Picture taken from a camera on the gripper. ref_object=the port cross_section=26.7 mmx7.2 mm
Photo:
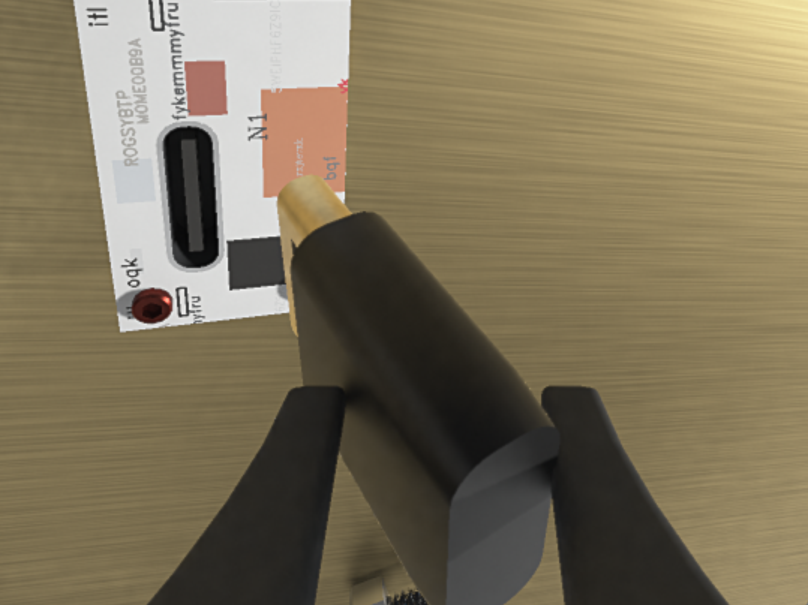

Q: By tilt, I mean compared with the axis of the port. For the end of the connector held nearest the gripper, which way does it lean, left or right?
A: right

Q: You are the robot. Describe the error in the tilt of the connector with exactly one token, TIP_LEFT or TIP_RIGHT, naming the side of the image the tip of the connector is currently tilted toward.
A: TIP_LEFT

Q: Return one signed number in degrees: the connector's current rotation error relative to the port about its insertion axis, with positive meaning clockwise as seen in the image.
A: -5

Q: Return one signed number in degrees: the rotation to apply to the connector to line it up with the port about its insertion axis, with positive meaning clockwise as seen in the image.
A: 5

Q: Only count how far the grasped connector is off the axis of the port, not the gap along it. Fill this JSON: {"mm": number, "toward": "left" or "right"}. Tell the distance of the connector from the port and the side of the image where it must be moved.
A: {"mm": 15.4, "toward": "left"}

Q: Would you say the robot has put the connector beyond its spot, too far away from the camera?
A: No

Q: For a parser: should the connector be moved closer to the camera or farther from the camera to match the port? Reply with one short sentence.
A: It should be moved farther from the camera.

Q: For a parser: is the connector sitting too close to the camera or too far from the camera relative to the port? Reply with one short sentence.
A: It is too close to the camera.
